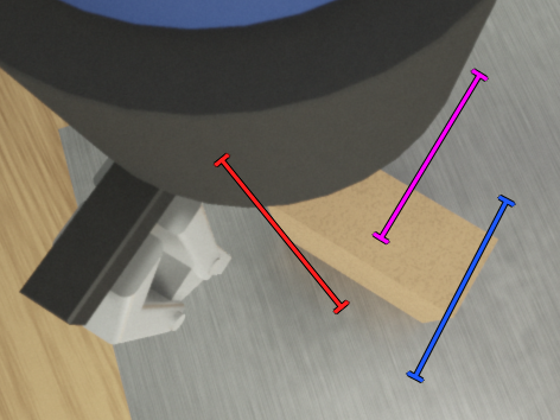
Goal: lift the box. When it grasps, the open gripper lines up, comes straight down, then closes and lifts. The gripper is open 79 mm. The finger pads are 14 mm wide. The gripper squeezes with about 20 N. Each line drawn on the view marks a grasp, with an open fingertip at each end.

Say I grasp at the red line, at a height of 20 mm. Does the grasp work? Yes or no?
No
